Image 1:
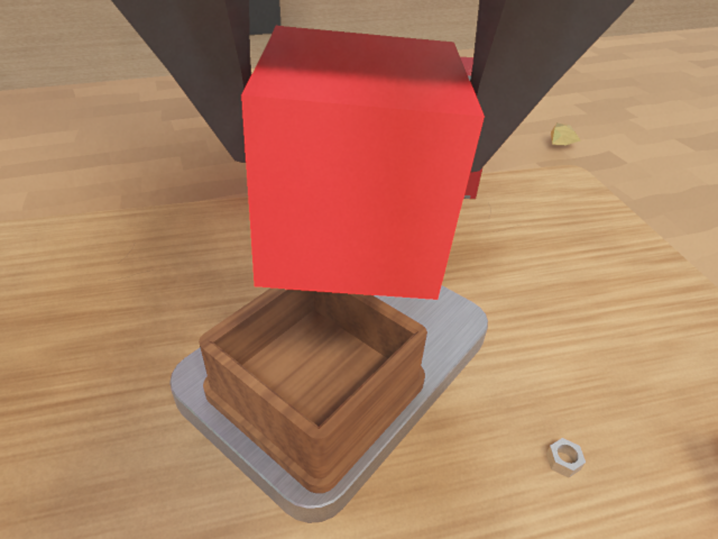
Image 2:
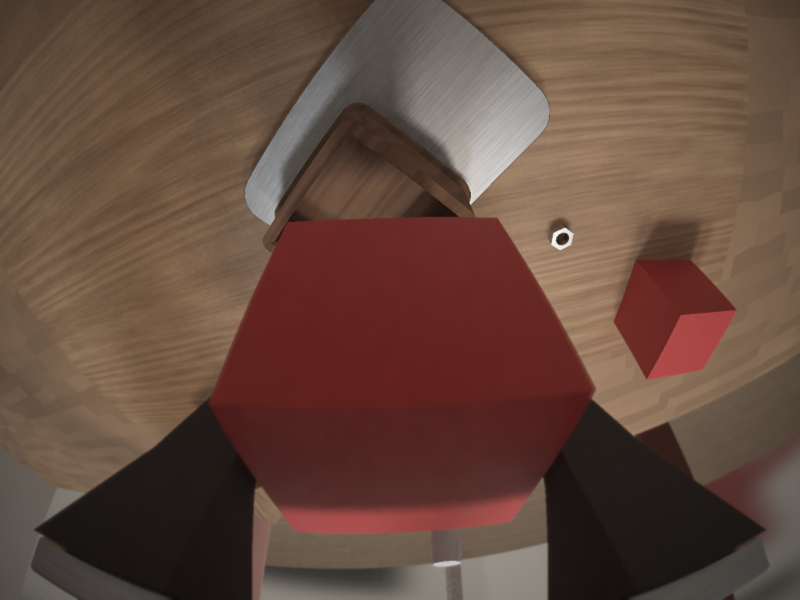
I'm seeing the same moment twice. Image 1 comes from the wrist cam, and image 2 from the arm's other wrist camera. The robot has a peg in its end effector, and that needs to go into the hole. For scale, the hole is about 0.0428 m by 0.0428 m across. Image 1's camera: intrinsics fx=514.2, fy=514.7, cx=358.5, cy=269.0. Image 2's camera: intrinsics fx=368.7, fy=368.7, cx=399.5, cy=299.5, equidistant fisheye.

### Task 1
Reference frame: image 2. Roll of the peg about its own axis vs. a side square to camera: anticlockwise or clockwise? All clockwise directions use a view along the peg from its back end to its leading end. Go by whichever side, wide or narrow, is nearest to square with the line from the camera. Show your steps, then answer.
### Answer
Across its leading end, its midline runs from x=302, y=306 to x=484, y=300
Square to the camera, that would run from x=303, y=308 to x=485, y=298
So it's rolled about 2° clockwise
Final answer: Clockwise

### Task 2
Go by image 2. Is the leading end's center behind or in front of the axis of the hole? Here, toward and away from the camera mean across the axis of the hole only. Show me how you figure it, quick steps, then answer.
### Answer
Image 2: leading end at x=394, y=303, hole at x=365, y=230
Image 1: leading end at x=349, y=238, hole at x=315, y=335
Let g be the gap along the axis, d the offset away from image 2's camera, and s the offset to the right in image 2
s ≈ 9.1 mm
In image 2 it looks 14.8 mm out along the axis: 0.46 g + 0.88 d - 0.08 s = 14.8
In image 1 it looks 24.4 mm out along the axis: 0.66 g - 0.73 d - 0.15 s = 24.4
Solving: g = 37.1 mm, d = -1.7 mm
Final answer: In front

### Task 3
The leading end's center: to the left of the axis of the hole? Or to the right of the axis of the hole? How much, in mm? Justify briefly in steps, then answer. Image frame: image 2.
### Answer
Leading end at x=394, y=303, hole at x=365, y=230
Gap along the axis ≈ 37.0 mm
Pushed straight in, it lands at x=395, y=228
Its miss has a component of 29.6 px to the right
Scale that way ≈ 3.27 px/mm
Offset = 29.6 / 3.27 = 9.1 mm
Final answer: 9.1 mm right

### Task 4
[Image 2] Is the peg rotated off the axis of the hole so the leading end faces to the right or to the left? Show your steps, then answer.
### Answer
Leading end at x=394, y=303
30 mm back along its center line: x=400, y=415
If it were straight, that would be at x=392, y=417
The difference has a component of 7.3 px to the right
At about 6.13 px/mm, that's 7.3 / 6.13 = 1.2 mm
Its back end leans asin(1.2 / 30) = 2° that way, so its leading end points to the left
Final answer: Left
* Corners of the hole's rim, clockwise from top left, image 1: x=212, y=340, x=312, y=269, x=414, y=331, x=318, y=424
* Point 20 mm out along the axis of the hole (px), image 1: x=314, y=287
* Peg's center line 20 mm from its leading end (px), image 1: x=355, y=168
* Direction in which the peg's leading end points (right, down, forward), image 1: [-0.08, 0.76, 0.64]
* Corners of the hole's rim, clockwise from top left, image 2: x=348, y=134, x=463, y=221, x=379, y=307, x=273, y=242
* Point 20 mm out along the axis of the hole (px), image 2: x=359, y=265
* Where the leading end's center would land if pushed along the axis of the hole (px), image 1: x=346, y=335
